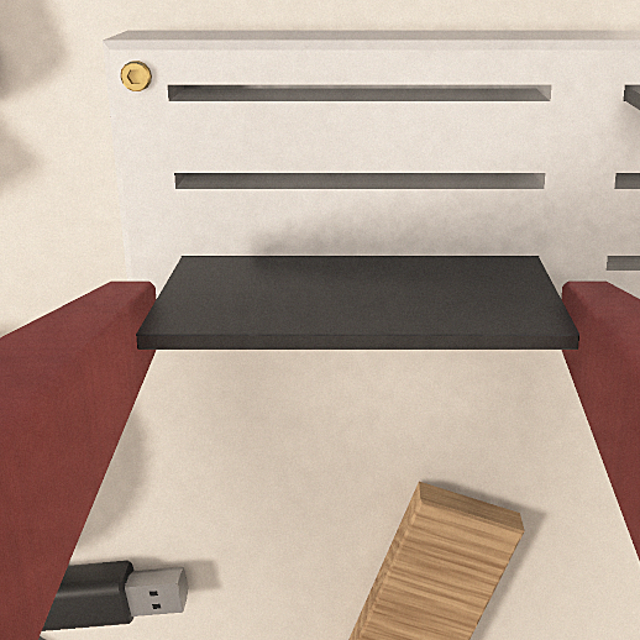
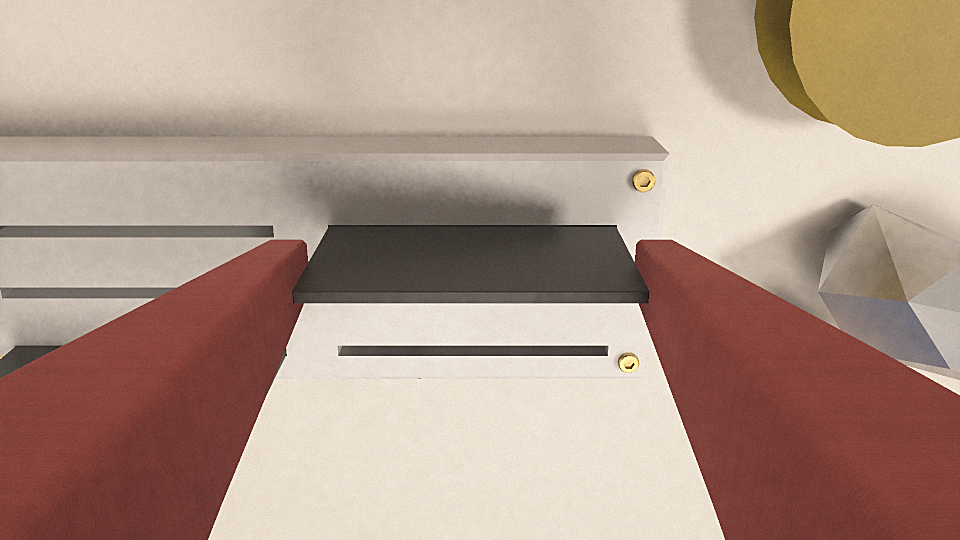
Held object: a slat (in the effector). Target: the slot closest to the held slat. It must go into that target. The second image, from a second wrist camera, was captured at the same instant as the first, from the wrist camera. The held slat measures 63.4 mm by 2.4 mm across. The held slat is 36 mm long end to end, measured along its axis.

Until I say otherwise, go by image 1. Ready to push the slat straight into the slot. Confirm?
Yes. It's lined up and straight, so push it straight in.
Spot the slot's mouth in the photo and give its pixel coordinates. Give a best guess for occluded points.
[360, 262]
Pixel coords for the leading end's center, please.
[360, 262]
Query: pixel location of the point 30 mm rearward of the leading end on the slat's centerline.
[358, 327]
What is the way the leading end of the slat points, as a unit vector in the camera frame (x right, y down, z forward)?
[0.00, -0.38, 0.93]
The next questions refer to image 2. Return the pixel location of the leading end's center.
[472, 231]
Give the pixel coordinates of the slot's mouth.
[472, 231]
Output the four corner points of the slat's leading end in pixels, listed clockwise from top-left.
[330, 226], [614, 226], [614, 237], [330, 237]
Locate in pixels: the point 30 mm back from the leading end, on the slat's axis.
[471, 285]
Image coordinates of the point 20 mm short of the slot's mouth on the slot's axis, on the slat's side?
[471, 264]
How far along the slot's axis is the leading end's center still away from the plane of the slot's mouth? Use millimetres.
0.2 mm
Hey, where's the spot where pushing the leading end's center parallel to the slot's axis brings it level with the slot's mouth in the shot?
[472, 231]
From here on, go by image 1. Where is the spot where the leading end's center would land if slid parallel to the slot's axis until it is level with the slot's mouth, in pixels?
[360, 262]
